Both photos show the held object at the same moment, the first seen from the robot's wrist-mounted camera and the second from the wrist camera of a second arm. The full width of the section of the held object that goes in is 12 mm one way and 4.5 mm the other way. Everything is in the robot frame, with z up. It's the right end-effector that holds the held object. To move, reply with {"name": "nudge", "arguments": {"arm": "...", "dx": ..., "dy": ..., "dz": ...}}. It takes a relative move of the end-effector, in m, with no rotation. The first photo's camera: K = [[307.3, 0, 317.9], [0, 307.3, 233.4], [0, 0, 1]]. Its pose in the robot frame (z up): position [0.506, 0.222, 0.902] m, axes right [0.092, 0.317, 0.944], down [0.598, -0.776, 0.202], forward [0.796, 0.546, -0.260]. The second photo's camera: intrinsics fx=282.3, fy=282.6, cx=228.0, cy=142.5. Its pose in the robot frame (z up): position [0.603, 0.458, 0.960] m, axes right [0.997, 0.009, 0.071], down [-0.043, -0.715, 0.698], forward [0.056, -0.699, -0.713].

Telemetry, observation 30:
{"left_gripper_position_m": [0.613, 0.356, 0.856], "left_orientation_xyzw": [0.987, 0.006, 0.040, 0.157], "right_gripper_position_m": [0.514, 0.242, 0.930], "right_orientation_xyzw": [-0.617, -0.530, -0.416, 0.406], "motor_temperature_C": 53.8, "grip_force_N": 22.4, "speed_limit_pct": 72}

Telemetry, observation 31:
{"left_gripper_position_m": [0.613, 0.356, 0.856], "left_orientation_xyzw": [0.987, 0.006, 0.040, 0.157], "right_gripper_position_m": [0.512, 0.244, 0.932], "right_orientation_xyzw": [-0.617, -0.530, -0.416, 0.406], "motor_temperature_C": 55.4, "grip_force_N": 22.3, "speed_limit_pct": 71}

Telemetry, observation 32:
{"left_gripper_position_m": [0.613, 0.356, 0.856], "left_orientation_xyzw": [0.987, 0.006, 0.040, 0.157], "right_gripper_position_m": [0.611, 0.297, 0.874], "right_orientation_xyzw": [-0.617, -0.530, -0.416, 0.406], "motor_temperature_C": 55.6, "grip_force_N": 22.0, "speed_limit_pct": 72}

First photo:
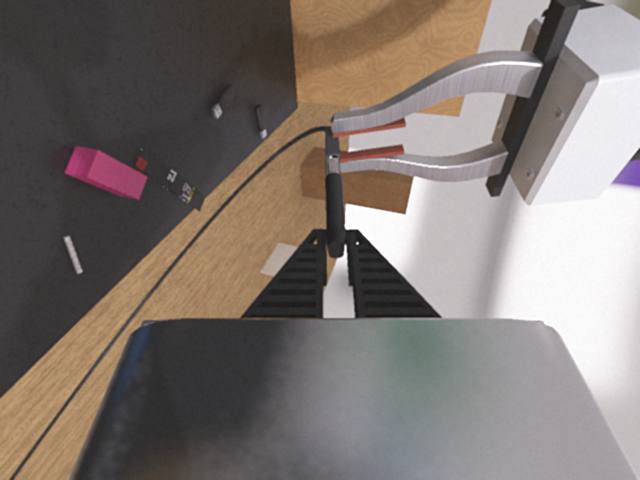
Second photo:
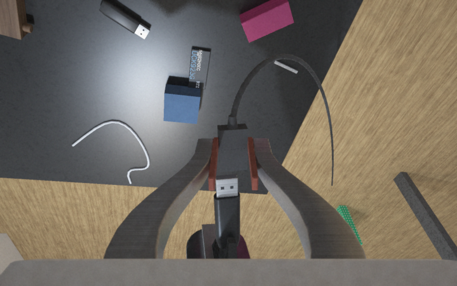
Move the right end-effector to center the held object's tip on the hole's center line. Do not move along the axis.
{"name": "nudge", "arguments": {"arm": "right", "dx": 0.004, "dy": 0.000, "dz": 0.000}}

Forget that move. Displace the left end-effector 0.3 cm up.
{"name": "nudge", "arguments": {"arm": "left", "dx": 0.000, "dy": 0.000, "dz": 0.003}}
